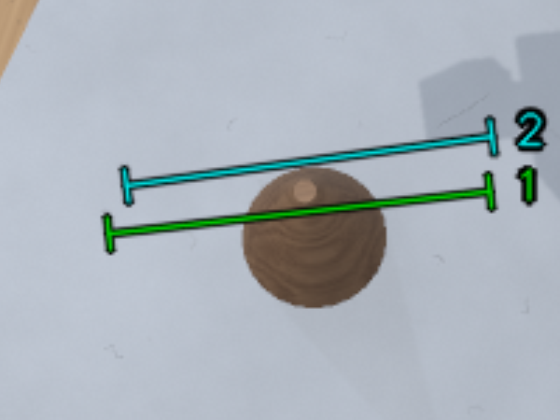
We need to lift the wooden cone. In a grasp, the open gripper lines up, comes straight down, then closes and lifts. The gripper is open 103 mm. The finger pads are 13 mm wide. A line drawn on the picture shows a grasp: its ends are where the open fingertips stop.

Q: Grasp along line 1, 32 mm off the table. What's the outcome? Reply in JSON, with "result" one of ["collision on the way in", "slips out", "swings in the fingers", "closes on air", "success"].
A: {"result": "success"}
